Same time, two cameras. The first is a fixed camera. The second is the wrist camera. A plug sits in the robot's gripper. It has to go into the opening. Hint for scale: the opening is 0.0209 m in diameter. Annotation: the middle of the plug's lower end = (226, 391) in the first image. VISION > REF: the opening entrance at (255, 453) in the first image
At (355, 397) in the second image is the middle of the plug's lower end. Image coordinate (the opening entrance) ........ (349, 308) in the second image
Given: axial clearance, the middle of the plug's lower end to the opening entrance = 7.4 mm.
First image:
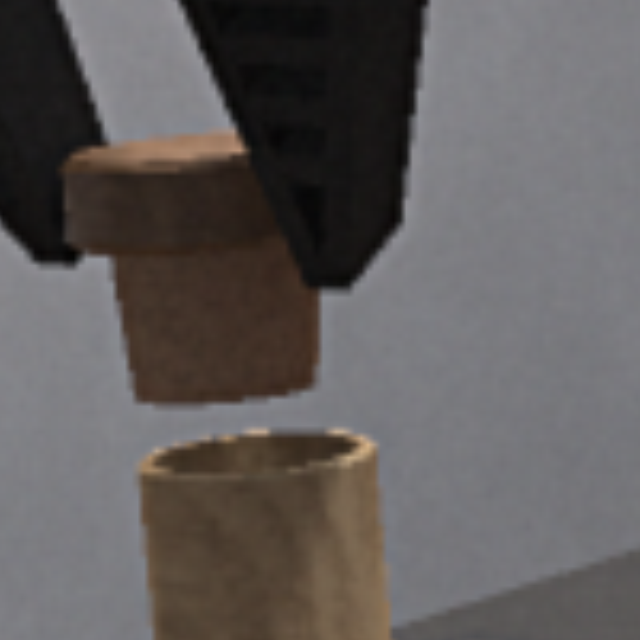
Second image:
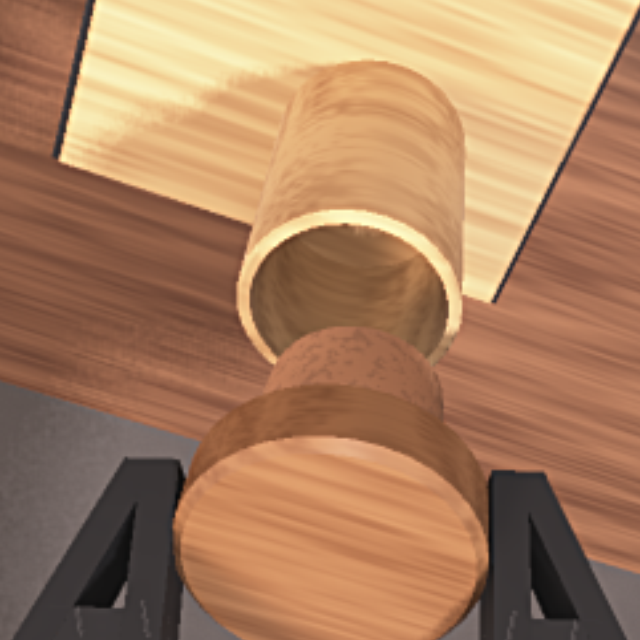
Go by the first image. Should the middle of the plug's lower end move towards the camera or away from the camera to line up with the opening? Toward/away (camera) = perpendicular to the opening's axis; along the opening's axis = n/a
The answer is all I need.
away
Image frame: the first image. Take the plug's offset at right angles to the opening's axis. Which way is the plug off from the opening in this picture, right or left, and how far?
Left, 2.4 mm
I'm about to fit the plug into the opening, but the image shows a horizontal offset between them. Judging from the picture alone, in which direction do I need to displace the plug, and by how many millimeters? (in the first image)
Right, 2.4 mm.
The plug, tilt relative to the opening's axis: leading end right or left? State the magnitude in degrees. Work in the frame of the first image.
0 degrees
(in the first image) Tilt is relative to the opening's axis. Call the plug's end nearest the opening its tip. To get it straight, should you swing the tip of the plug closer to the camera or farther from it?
farther
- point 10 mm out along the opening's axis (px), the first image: (247, 353)
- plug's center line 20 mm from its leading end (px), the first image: (208, 186)
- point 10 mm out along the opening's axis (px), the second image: (340, 368)
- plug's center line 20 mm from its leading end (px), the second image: (333, 534)
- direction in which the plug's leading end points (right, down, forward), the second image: [0.04, -0.58, 0.81]
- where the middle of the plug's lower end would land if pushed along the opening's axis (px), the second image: (361, 353)
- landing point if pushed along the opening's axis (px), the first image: (232, 465)
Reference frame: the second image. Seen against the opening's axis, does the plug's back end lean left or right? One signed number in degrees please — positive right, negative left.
-1
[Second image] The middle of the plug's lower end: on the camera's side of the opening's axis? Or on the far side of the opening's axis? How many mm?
far side, 5.7 mm
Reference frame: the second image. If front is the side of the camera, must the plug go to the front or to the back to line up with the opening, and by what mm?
To the front, 5.7 mm.
